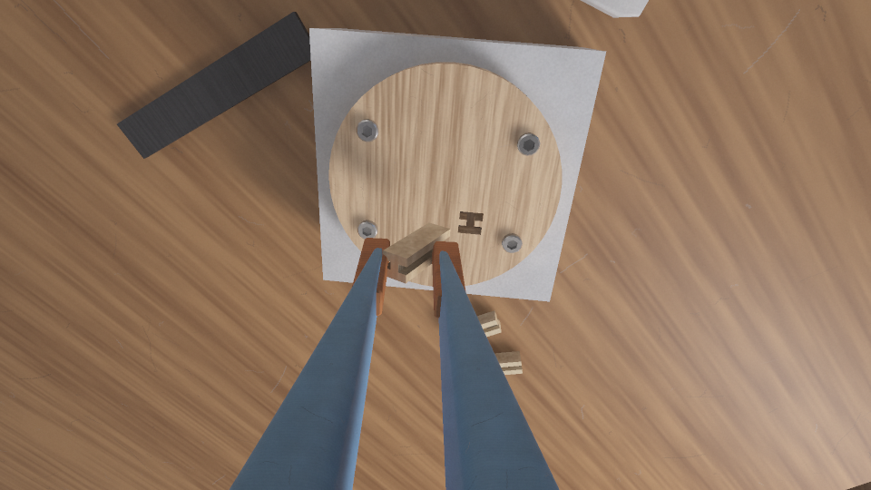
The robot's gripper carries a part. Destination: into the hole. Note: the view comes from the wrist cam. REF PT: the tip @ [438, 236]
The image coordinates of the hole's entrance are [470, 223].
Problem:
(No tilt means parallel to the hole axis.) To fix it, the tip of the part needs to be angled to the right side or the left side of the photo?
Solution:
It needs to be angled to the left side.
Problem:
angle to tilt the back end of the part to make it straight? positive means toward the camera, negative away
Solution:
-2.1°
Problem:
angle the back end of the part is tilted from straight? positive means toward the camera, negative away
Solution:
+2.1°
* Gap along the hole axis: 12 mm
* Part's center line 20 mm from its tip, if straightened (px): [434, 269]
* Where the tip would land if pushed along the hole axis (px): [440, 220]
